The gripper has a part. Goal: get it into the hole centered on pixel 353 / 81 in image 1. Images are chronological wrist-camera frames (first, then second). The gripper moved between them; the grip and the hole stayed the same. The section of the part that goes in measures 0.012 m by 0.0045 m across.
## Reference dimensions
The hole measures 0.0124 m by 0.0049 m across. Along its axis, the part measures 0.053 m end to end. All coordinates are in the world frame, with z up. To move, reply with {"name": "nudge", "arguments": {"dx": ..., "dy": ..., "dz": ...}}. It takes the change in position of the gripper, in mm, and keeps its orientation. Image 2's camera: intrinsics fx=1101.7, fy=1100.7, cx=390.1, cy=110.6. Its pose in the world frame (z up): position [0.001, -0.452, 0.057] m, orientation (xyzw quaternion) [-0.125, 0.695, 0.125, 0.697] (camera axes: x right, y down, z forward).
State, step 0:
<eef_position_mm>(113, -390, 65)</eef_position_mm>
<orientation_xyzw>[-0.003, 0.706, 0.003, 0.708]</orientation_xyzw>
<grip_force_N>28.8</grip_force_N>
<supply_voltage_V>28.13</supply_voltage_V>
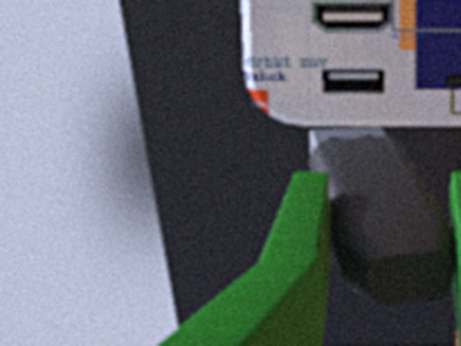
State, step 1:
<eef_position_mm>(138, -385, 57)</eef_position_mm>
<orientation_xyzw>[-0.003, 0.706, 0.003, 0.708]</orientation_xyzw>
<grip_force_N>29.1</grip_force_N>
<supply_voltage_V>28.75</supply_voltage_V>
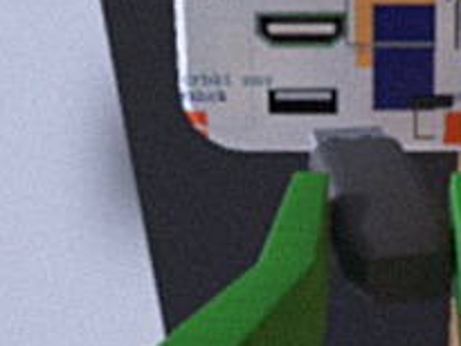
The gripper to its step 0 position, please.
{"name": "nudge", "arguments": {"dx": -25, "dy": -5, "dz": 8}}
